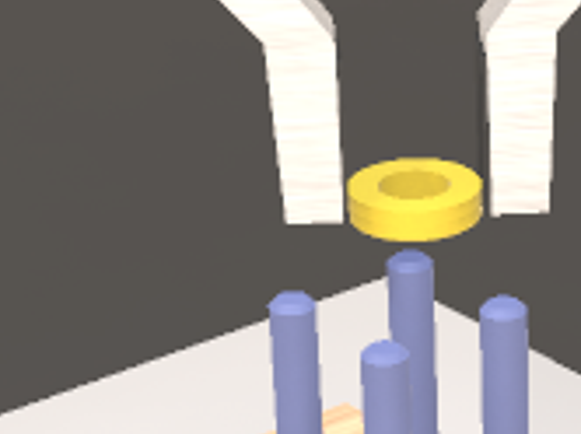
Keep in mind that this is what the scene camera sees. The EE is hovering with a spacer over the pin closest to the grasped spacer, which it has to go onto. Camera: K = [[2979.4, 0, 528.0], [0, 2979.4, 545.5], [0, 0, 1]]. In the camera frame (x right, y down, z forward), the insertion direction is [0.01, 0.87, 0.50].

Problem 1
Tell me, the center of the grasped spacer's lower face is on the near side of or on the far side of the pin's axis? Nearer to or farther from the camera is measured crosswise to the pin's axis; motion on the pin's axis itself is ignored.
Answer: far side

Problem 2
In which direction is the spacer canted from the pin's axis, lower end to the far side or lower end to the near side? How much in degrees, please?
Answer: 0 degrees

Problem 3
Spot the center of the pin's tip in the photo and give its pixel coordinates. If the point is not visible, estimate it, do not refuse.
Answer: [409, 256]

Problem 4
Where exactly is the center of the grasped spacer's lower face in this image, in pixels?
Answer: [415, 214]

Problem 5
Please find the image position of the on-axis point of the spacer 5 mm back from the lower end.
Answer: [414, 187]

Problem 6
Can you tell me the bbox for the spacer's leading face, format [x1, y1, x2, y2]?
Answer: [348, 188, 482, 241]

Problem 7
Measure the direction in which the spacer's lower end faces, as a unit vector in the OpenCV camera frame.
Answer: [0.01, 0.87, 0.50]

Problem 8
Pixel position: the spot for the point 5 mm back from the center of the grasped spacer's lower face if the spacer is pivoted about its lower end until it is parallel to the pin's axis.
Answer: [414, 187]

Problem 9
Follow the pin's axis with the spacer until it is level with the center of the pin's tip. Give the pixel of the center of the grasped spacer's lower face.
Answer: [416, 249]

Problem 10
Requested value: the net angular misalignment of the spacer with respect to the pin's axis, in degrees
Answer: 0
